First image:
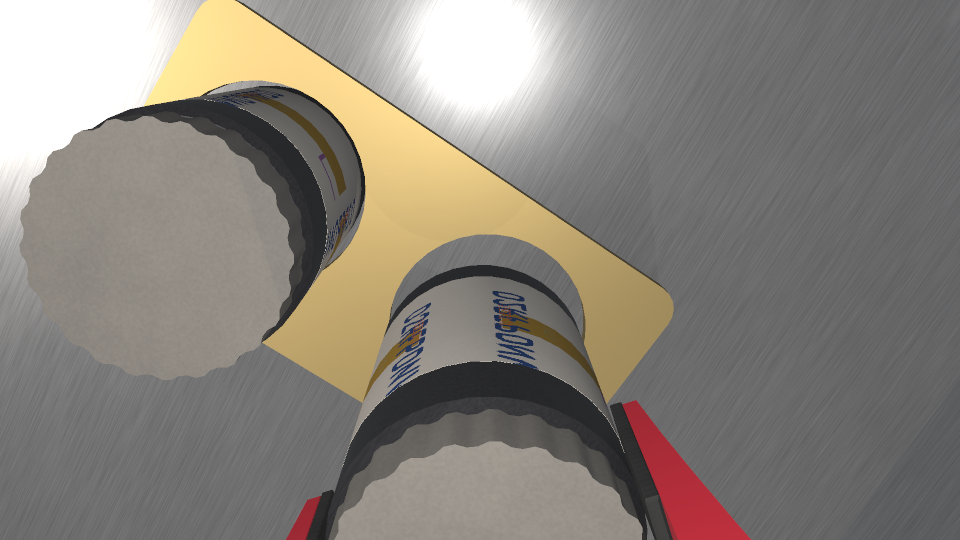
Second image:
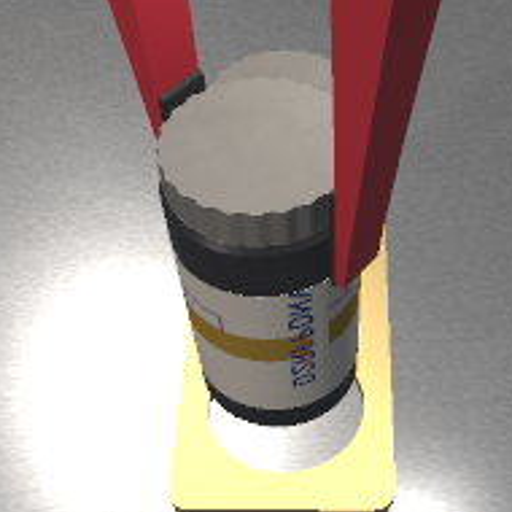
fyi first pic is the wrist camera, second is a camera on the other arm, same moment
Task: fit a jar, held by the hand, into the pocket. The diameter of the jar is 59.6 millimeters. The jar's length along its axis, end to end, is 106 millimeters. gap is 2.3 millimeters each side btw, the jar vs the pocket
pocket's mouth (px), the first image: [487, 330]
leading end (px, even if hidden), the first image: [482, 360]
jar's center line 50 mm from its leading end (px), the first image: [484, 439]
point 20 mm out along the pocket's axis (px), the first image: [488, 352]
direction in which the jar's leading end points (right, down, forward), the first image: [-0.02, -0.26, 0.96]
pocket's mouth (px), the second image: [286, 403]
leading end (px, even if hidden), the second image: [280, 363]
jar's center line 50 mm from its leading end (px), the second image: [271, 277]
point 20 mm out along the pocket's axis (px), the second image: [283, 376]
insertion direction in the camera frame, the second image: [0.00, 0.54, 0.84]
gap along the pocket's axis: 27 mm
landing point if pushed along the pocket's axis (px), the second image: [283, 400]
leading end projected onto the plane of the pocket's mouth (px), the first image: [481, 330]

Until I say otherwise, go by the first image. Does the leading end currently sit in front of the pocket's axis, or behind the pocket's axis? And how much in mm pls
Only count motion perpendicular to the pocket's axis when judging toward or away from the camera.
0 mm

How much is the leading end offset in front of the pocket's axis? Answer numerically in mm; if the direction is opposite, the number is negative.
0

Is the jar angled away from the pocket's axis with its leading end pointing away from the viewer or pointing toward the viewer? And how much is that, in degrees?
0°

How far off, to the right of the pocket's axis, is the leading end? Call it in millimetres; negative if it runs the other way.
-2
